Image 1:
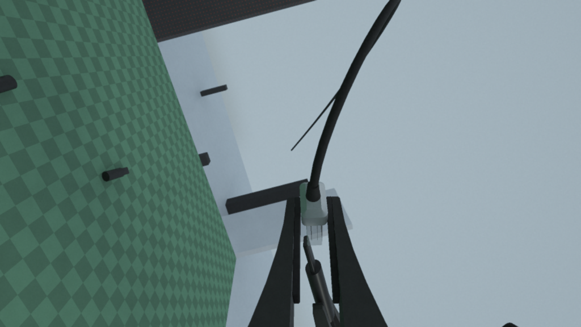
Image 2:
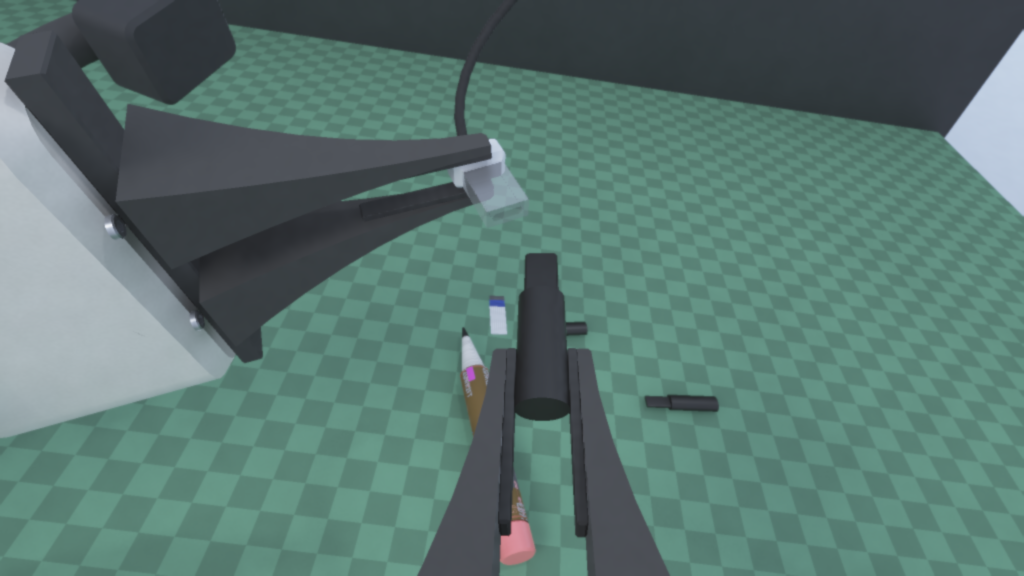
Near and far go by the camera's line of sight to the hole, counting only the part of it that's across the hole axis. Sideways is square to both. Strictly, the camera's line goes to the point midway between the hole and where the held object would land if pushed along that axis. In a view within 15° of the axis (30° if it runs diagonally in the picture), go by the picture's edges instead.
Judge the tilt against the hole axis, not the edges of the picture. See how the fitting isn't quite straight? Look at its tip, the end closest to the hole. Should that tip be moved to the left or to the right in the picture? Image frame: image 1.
Right
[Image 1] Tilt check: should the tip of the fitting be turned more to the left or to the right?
right
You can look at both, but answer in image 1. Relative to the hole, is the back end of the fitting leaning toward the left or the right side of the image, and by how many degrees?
Toward the right side, 11 degrees
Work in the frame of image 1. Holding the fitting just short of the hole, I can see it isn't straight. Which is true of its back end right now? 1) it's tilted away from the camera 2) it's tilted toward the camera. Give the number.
2
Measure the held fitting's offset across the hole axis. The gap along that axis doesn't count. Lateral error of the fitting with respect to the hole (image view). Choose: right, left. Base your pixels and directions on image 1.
Left
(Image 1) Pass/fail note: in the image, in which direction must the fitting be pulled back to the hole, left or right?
Right
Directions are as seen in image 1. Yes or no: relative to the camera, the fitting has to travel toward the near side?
Yes
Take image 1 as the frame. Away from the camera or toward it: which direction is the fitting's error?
Away from the camera.
